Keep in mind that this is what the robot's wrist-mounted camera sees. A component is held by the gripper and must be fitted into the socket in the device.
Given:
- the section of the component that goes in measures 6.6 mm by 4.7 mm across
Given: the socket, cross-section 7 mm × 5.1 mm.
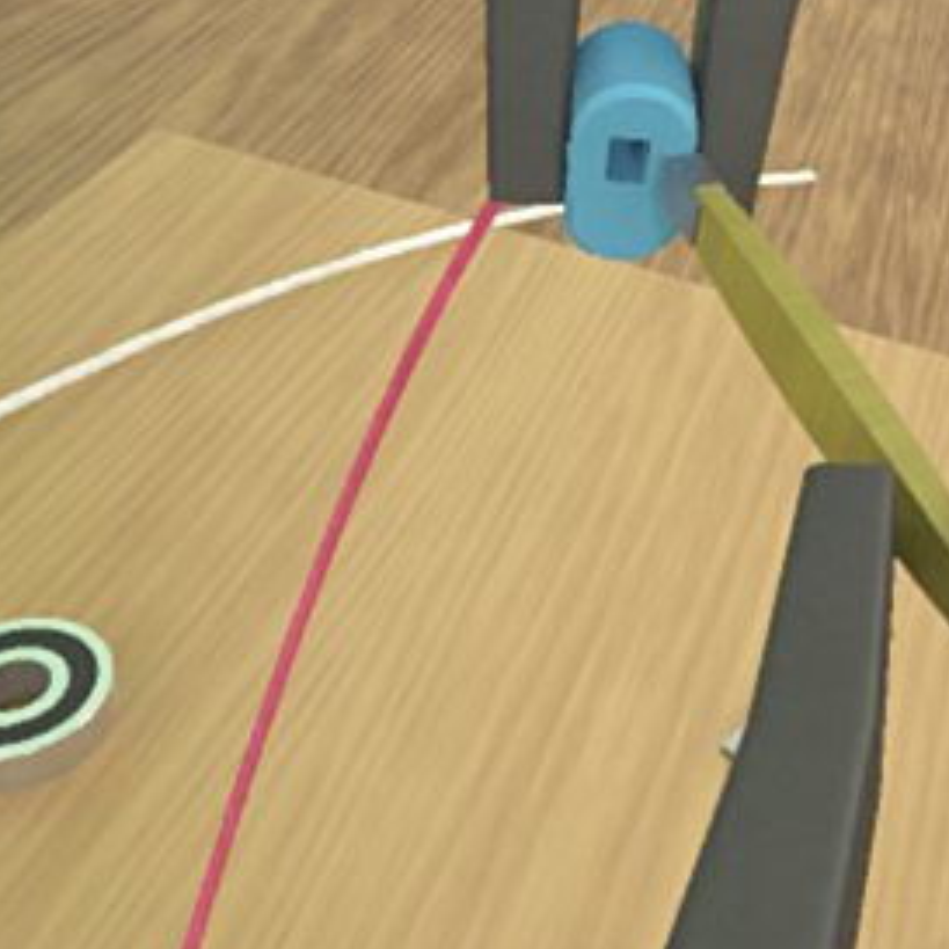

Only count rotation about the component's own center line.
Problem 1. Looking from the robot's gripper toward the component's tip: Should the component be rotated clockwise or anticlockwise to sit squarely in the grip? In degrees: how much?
17° anticlockwise
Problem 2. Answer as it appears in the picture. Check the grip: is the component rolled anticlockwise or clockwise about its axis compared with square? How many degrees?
17° clockwise
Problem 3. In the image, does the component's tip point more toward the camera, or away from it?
away
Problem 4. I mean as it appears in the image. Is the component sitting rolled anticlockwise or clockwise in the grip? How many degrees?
17° clockwise
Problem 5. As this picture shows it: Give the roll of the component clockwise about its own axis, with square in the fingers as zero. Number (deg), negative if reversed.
17
